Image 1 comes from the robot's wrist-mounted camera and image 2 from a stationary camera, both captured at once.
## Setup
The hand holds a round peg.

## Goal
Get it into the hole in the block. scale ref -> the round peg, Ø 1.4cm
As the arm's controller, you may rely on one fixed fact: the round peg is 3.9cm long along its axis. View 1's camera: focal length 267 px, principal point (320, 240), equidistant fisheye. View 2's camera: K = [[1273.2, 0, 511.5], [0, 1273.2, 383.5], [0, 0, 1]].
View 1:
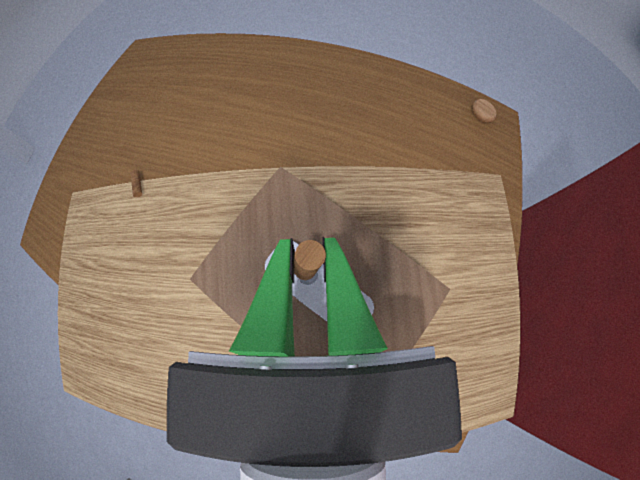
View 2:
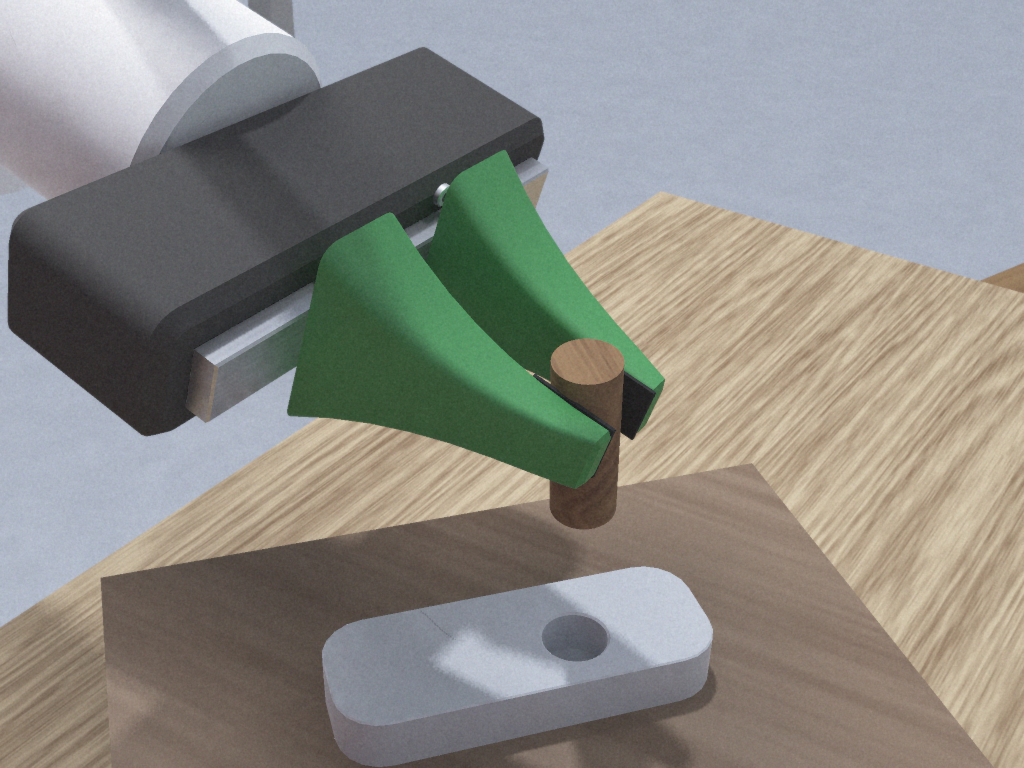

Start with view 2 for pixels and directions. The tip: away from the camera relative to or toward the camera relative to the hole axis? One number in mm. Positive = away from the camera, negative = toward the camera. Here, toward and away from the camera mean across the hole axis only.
-0.5

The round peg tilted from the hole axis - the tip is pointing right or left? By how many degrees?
right, 1°

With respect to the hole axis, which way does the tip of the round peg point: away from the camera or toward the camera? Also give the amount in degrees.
away, 8°

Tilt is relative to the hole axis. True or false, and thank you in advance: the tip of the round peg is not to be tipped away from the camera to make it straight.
True

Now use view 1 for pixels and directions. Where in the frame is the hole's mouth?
(307, 274)

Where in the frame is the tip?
(305, 268)

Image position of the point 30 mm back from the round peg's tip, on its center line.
(308, 258)

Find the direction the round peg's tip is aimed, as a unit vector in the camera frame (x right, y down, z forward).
[-0.12, 0.27, 0.96]

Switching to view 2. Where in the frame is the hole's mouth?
(574, 636)

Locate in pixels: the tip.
(582, 505)

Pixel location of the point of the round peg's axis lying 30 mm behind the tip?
(586, 395)

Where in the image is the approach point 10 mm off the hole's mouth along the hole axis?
(576, 602)

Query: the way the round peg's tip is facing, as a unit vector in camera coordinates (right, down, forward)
[0.01, 0.77, 0.64]

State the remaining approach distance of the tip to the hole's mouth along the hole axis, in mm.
37.4 mm

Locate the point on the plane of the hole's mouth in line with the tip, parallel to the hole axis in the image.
(574, 637)

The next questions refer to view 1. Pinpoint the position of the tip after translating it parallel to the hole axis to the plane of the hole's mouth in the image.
(308, 274)
